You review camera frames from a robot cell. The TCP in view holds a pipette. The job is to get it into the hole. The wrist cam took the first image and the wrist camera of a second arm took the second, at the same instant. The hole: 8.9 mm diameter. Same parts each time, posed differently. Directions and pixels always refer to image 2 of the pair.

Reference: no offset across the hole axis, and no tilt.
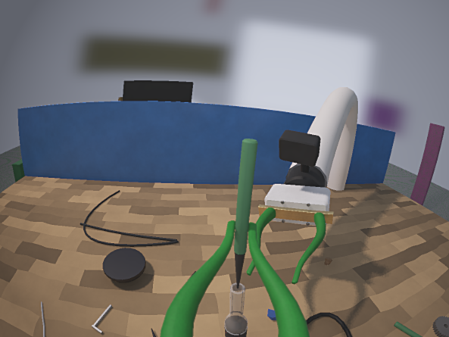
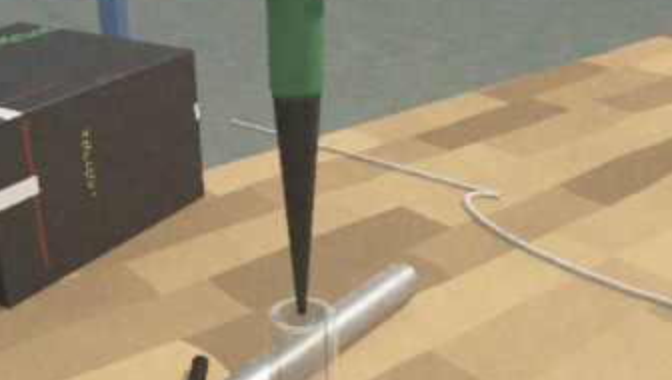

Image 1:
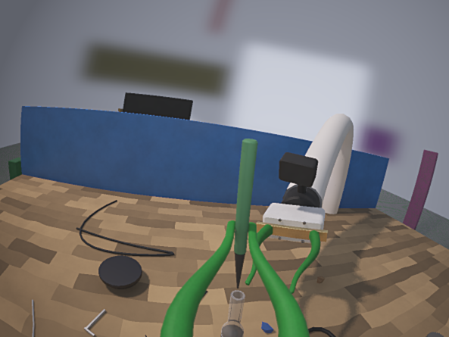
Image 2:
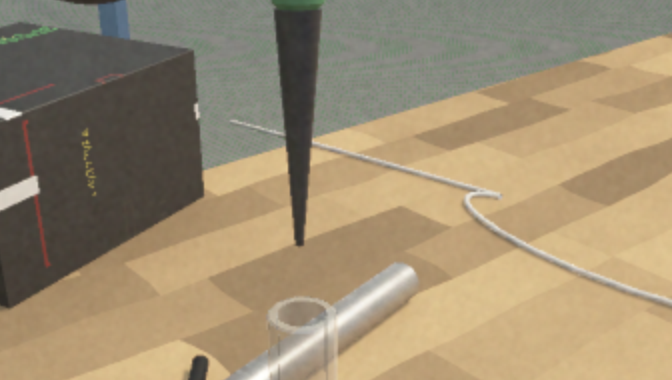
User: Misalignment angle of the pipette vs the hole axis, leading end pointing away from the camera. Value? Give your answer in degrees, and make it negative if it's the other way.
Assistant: -7

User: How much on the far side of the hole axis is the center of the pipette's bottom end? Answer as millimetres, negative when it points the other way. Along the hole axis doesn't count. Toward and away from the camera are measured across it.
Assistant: +3.6

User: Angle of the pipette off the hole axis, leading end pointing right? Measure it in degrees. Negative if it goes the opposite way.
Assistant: -1

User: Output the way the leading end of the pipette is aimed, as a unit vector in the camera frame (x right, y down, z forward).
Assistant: [0.00, 0.95, 0.32]

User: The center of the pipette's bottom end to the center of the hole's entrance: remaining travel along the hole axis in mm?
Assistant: 12.0 mm

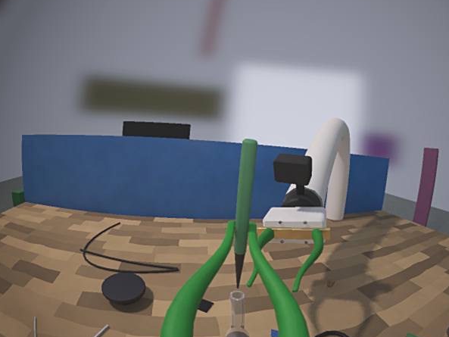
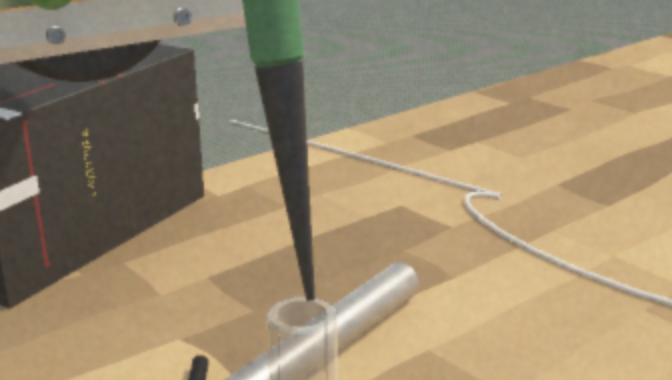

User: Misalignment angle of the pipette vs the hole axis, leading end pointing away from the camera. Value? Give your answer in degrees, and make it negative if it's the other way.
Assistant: -10

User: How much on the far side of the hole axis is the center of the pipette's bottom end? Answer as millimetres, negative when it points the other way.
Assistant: -3.4

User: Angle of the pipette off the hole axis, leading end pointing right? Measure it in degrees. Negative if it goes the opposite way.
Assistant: +6

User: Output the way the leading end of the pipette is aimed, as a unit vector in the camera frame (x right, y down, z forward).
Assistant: [0.12, 0.95, 0.27]

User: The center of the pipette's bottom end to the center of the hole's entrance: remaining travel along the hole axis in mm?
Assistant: 4.8 mm

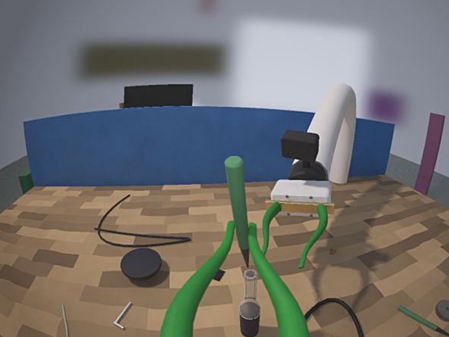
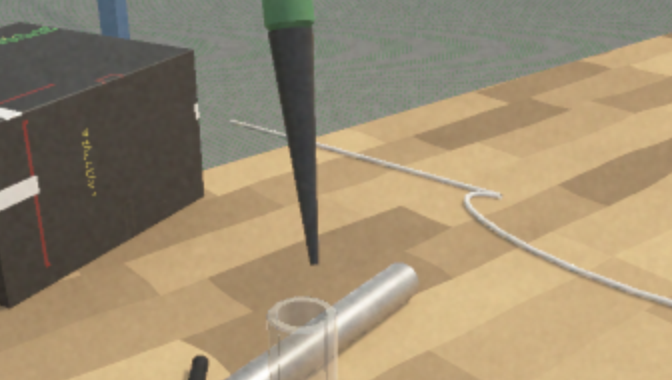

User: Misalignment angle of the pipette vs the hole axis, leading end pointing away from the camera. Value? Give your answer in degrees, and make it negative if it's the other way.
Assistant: -21

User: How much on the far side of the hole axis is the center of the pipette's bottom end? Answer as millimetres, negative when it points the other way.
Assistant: +1.2

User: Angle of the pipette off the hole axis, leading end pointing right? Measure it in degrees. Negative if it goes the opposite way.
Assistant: +5

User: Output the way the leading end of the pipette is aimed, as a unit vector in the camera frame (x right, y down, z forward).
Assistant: [0.10, 0.99, 0.08]

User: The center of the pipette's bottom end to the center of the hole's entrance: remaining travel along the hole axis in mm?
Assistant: 9.2 mm

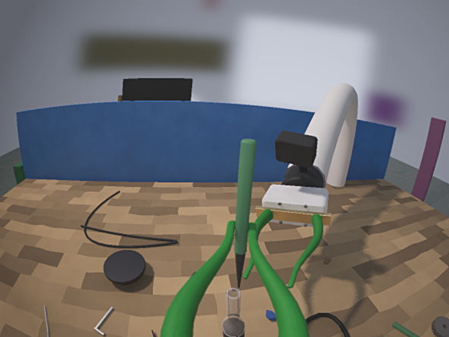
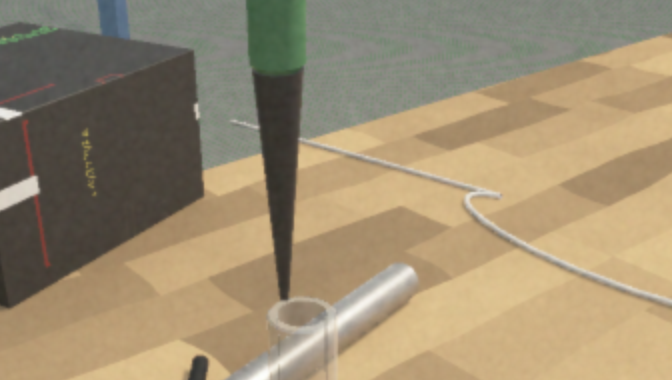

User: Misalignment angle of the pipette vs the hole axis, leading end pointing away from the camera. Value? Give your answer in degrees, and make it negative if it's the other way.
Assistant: +1

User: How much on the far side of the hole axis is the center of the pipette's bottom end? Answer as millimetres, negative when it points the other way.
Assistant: -4.0

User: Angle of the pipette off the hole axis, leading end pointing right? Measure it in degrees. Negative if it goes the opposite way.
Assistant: 0

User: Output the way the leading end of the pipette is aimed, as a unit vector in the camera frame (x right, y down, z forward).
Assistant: [0.01, 0.89, 0.45]

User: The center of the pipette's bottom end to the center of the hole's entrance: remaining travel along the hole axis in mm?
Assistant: 5.5 mm

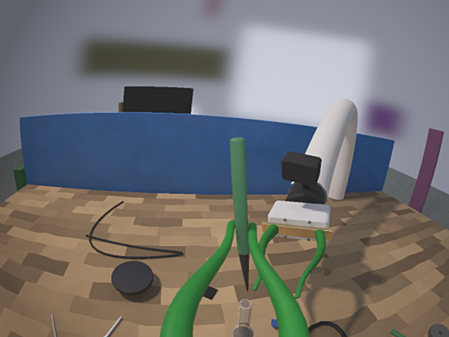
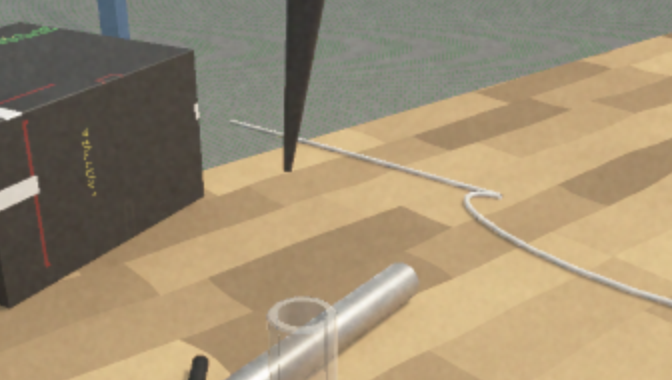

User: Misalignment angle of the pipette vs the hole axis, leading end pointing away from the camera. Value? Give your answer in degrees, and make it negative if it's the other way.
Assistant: -2

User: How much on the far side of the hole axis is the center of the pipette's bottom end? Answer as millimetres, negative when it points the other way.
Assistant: +4.4

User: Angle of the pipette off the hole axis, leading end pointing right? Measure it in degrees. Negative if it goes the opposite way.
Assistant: -7

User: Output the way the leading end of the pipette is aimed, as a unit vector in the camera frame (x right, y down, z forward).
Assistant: [-0.11, 0.91, 0.40]

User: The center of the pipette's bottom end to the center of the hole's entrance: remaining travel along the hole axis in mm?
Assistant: 25.9 mm
